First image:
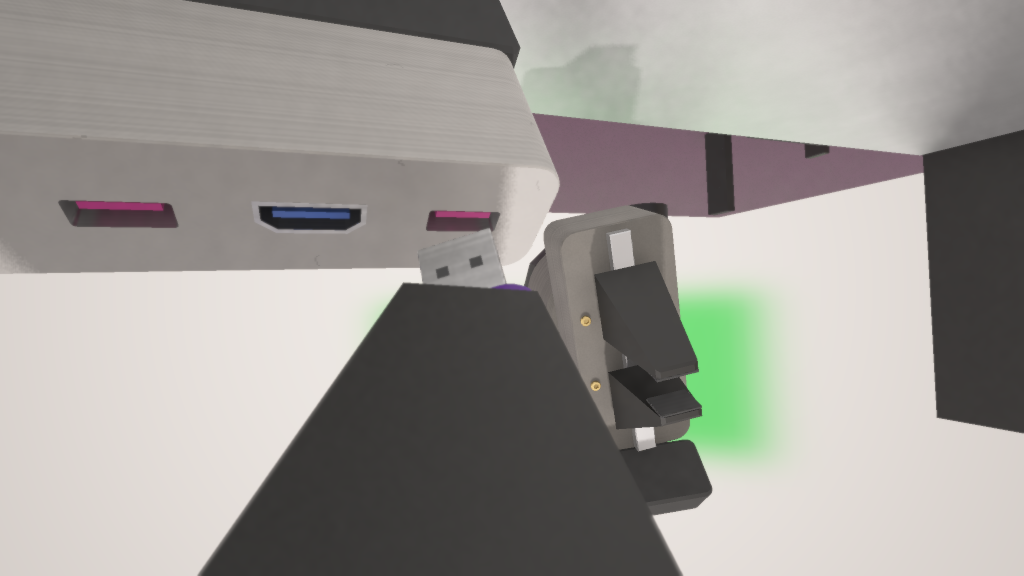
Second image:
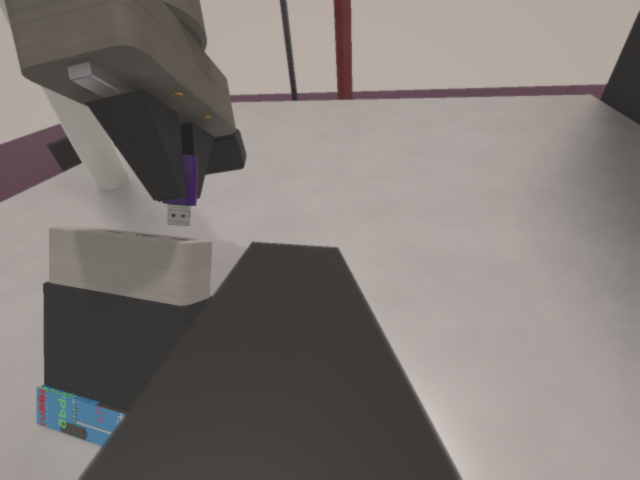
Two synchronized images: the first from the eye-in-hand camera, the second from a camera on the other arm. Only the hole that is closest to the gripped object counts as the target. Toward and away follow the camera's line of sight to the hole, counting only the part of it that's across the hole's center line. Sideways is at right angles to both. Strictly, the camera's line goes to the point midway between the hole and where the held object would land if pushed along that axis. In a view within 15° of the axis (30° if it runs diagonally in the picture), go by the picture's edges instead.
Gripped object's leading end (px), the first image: (456, 246)
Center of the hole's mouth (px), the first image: (463, 221)
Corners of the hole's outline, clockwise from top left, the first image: (429, 210), (501, 212), (493, 231), (425, 231)
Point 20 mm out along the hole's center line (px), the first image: (487, 318)
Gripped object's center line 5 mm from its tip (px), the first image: (462, 271)
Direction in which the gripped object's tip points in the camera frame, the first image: [-0.23, -0.81, 0.53]
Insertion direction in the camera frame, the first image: [-0.23, -0.81, 0.53]
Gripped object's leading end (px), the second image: (178, 225)
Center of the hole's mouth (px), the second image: (179, 239)
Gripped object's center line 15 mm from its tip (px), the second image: (179, 199)
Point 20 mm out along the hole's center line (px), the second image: (181, 204)
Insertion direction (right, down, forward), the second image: [-0.08, 0.99, 0.10]
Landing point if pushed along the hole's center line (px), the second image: (178, 238)
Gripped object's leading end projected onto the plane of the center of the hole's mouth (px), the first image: (448, 210)
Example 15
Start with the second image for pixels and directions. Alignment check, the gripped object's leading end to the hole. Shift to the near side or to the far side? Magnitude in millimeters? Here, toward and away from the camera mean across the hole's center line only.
Near side, 4.0 mm
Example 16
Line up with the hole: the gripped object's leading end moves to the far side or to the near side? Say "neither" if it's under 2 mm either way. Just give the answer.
Near side
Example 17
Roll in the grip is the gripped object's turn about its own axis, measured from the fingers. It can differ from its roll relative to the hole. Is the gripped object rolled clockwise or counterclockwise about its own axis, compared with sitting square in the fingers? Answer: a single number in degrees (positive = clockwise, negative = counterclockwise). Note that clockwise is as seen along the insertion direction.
-17
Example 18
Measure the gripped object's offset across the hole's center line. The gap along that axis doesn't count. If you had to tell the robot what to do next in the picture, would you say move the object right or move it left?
I'd say move it right.
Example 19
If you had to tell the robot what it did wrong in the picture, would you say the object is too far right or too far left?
I'd say it's too far left.
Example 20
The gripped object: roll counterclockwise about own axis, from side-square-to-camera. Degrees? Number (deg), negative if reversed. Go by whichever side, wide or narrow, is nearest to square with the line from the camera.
-12
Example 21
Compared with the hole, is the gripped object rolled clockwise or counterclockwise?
Counterclockwise
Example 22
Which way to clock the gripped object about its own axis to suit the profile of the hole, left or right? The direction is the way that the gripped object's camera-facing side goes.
Left
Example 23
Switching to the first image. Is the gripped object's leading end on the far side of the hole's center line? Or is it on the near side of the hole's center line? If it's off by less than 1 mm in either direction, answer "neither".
Near side
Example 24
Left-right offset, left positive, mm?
2.0 mm
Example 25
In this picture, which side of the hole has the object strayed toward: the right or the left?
It has strayed toward the left.
